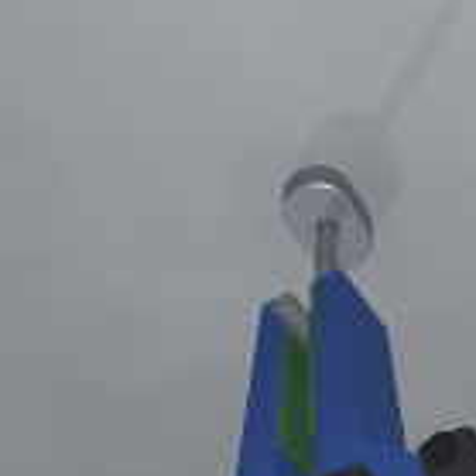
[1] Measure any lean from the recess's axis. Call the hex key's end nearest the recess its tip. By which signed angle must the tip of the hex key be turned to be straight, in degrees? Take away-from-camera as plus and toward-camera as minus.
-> -6°

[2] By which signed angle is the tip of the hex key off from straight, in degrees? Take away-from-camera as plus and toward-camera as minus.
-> +6°

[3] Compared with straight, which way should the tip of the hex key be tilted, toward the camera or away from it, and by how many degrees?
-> Toward the camera, 6°
